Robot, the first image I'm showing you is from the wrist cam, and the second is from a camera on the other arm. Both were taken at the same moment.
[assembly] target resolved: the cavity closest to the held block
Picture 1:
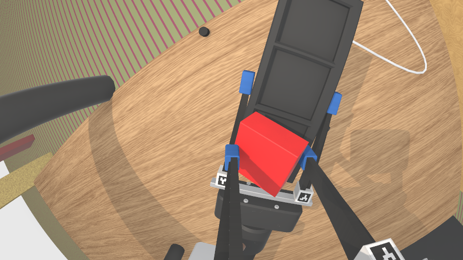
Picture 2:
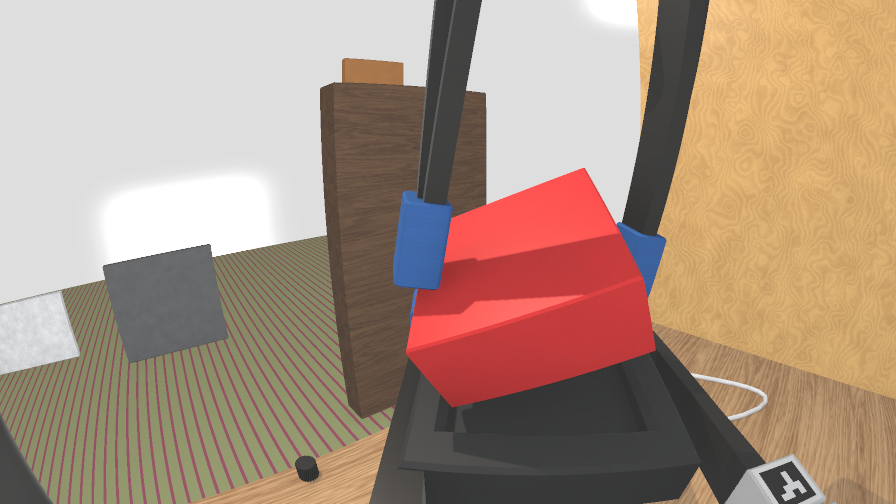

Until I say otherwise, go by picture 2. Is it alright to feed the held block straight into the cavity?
Not yet. Swing the held block's rear end 22.2 degrees to the right and 18.2 degrees away from the viewer, pivoting on its leading end. Move the held block 2.5 mm to the right and 2.7 mm toward the viewer. Then guide it straight in.

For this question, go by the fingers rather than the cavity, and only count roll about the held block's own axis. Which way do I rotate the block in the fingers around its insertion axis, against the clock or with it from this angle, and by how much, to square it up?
Against the clock, 11.3°

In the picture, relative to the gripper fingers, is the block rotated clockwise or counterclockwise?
It's rotated clockwise.

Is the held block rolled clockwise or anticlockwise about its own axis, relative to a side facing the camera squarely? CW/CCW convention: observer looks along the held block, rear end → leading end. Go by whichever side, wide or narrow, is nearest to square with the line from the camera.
clockwise
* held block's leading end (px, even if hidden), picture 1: (272, 148)
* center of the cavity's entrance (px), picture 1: (273, 143)
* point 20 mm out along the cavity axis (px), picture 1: (273, 154)
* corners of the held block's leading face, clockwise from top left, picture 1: (256, 112), (308, 142), (286, 181), (244, 153)
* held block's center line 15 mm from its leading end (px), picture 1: (263, 157)
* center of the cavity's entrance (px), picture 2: (542, 364)
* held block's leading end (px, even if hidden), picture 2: (540, 310)
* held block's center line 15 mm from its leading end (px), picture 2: (521, 269)
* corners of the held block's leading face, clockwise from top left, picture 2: (462, 281), (603, 232), (653, 350), (455, 406)
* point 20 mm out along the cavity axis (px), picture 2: (550, 302)
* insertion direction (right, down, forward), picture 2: [0.00, 0.93, 0.38]
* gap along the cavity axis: 15.9 mm
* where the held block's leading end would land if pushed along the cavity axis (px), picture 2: (534, 357)
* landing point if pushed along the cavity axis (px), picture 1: (272, 140)

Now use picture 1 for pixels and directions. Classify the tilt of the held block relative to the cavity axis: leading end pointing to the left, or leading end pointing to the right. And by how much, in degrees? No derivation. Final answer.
28.2 degrees right

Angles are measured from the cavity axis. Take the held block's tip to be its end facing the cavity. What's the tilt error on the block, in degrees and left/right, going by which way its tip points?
28.2° right
